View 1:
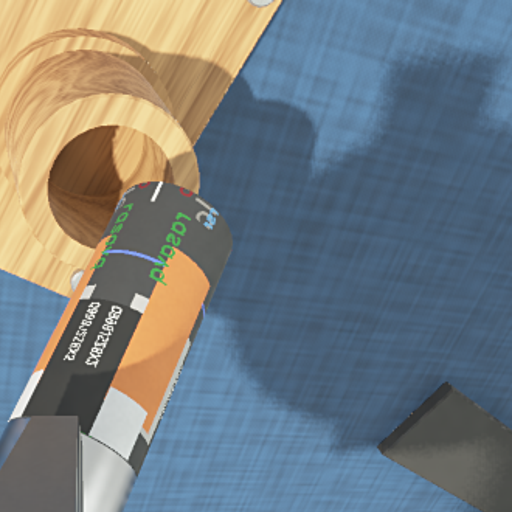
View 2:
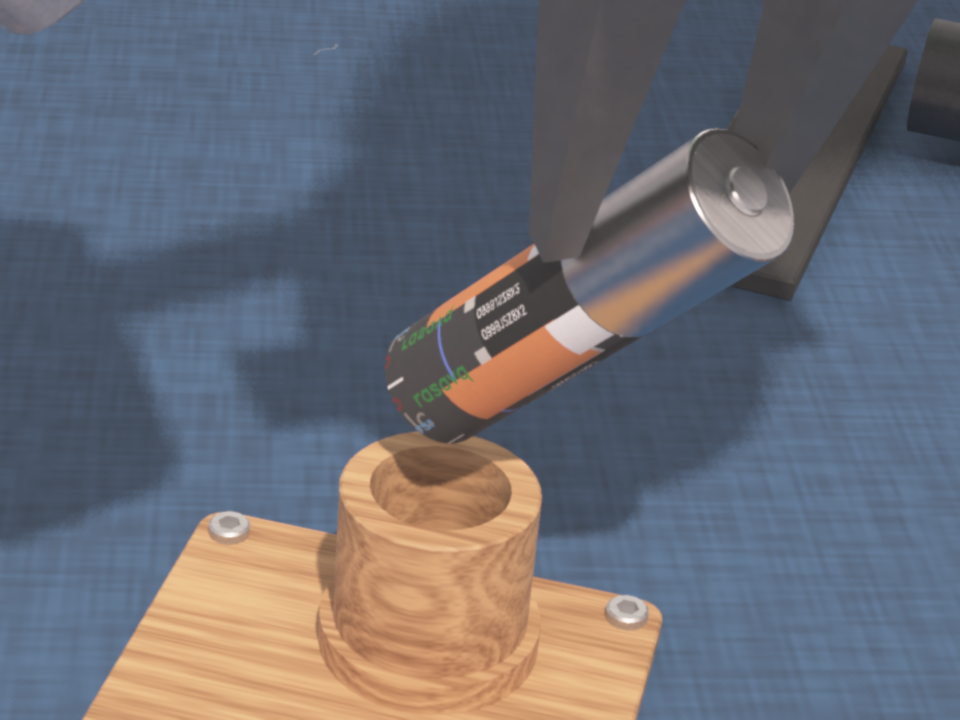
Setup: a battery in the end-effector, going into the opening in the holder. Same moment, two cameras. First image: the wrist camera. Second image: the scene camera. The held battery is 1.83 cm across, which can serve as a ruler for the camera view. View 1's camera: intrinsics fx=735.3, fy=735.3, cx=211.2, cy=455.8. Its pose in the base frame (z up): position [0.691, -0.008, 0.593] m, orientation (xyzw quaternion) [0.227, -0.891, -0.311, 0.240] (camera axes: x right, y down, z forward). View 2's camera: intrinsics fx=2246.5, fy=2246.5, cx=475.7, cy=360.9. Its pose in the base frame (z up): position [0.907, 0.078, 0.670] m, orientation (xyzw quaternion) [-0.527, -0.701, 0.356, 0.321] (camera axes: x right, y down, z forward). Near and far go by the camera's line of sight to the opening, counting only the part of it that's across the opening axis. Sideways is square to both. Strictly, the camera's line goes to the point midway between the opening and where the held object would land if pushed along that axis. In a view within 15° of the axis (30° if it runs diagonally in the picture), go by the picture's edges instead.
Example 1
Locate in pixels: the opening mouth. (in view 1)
x=112, y=191
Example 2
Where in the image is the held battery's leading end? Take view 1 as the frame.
x=176, y=226
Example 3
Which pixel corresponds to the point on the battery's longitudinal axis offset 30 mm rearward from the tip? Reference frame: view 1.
x=101, y=390
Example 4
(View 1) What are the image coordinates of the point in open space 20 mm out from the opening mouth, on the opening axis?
x=139, y=249
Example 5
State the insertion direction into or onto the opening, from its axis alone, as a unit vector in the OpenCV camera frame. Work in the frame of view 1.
[-0.29, -0.66, 0.69]
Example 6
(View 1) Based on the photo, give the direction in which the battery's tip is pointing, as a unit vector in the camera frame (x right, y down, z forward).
[0.33, -0.87, 0.37]
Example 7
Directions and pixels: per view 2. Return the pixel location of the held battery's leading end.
x=435, y=385
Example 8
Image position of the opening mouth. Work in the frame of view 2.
x=440, y=487
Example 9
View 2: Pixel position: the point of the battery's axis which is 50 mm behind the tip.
x=663, y=242
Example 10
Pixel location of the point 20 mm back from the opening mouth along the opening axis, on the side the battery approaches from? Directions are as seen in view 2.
x=450, y=371
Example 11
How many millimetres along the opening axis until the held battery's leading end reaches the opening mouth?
12.8 mm
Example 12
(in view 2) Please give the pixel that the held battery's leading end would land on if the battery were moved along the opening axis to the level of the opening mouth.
x=429, y=457
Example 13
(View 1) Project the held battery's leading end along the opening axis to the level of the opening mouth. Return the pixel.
x=156, y=191
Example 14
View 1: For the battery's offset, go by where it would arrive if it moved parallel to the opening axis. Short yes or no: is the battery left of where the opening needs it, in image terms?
No
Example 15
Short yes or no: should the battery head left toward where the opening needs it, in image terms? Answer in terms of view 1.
Yes
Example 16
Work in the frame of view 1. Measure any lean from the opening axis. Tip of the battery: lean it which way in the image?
Left
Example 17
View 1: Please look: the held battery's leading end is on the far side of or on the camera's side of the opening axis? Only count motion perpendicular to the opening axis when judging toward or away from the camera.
Far side
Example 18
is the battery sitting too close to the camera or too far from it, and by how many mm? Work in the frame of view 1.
too far from the camera, 3.7 mm
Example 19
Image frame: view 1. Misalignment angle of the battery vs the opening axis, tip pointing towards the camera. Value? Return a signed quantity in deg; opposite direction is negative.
10
